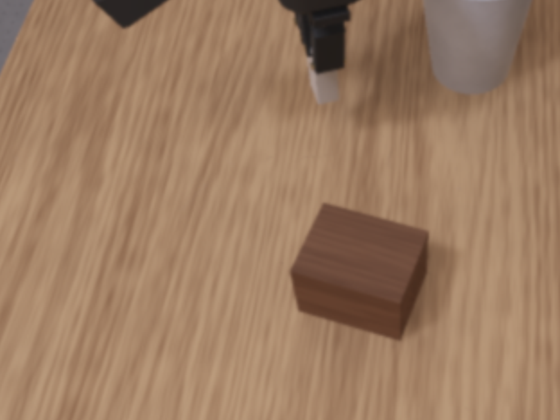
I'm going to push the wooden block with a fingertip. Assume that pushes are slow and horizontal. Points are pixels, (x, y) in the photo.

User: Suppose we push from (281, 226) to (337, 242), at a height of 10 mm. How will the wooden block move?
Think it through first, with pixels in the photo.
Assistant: In the photo, it goes mostly right.
The center of mass is at (361, 272). Projected to the push's height, it's at (362, 283).
The push's line passes above the center of mass.
Pushing right, above the center of mass, turns it clockwise.
Answer: It slides, and turns clockwise by about 15° (seen from above).
